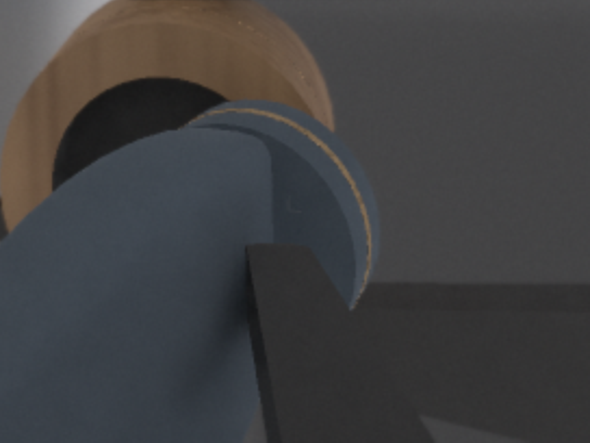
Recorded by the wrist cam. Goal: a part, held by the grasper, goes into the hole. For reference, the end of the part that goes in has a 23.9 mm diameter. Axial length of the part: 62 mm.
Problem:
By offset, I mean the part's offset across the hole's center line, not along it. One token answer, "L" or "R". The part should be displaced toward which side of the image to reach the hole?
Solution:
L

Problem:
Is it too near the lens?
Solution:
Yes

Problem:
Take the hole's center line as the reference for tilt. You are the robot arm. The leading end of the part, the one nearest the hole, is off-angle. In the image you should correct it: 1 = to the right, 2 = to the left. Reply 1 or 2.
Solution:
2

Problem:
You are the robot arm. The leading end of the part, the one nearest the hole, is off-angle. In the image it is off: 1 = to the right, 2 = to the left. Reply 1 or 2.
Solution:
1

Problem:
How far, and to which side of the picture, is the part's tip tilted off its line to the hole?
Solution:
16° to the right
